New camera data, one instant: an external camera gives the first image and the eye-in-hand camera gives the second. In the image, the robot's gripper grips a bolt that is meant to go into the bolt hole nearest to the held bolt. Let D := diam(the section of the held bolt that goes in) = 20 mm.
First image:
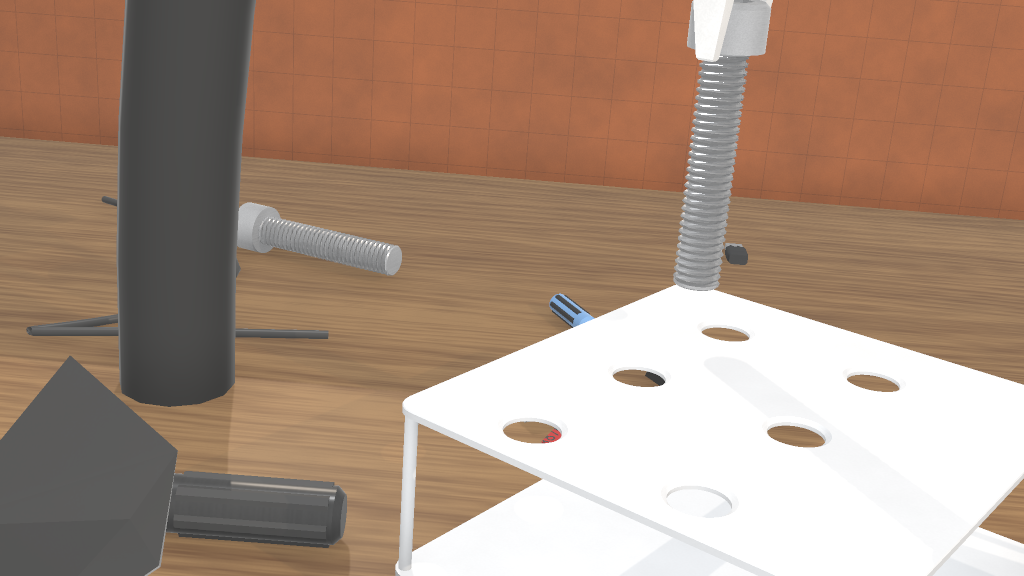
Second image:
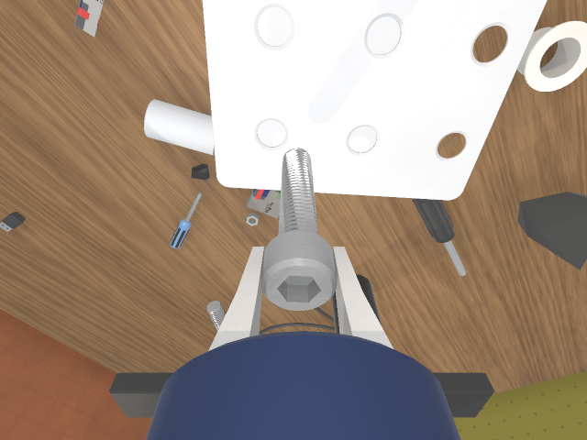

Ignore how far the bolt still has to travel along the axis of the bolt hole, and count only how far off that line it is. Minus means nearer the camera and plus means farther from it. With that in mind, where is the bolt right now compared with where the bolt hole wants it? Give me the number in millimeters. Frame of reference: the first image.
-13.7 mm
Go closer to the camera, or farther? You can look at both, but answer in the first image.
Farther.
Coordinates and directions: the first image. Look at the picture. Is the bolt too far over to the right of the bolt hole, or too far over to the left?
left
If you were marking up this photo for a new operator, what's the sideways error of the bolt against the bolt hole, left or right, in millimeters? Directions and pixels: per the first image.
Left, 15.5 mm
